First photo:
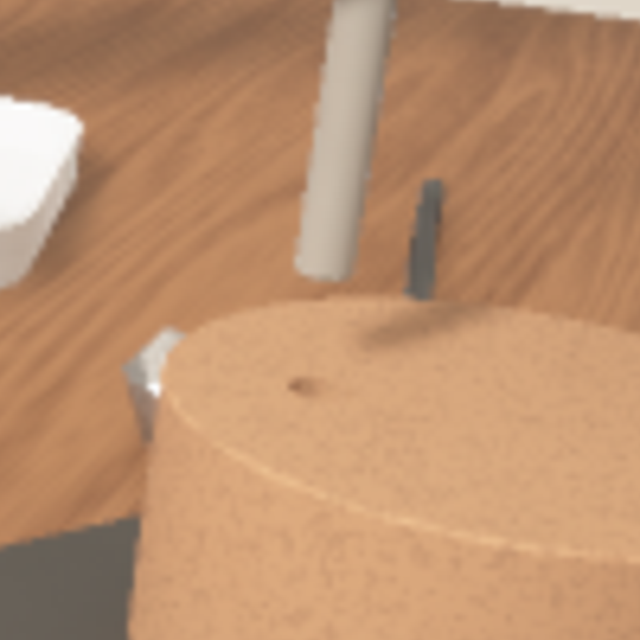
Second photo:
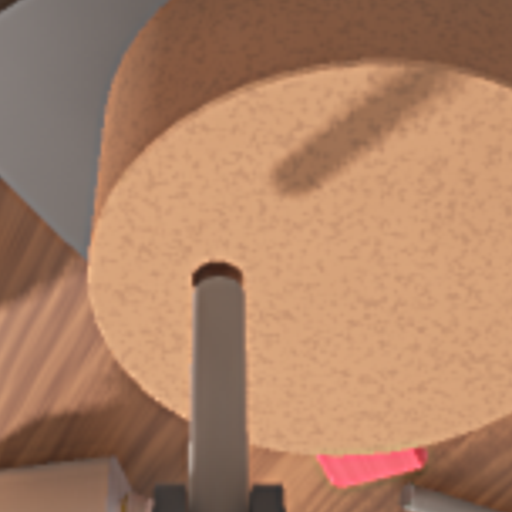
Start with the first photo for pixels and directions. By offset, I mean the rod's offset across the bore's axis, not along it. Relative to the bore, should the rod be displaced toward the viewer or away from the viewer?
Toward the viewer

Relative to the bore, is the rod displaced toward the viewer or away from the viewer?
Away from the viewer

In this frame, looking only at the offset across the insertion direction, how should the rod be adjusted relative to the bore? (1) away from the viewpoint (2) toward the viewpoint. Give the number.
2

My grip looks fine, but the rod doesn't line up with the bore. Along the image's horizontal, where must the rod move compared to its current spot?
To the right of it.
